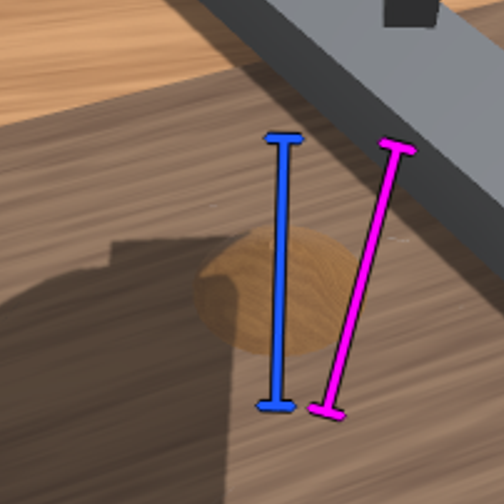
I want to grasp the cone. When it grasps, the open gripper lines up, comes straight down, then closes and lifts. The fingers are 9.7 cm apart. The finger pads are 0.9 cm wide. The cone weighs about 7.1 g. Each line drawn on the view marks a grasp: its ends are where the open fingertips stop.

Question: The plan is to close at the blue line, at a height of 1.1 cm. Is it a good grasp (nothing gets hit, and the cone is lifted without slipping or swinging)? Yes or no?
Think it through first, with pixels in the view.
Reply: Open fingertips: (275, 406) and (284, 138)
Way in: clear.
The fingers overlap it by 0.7 cm from their tips.
They meet a corner or a slope.
That's too steep for friction to hold.
Answer: No
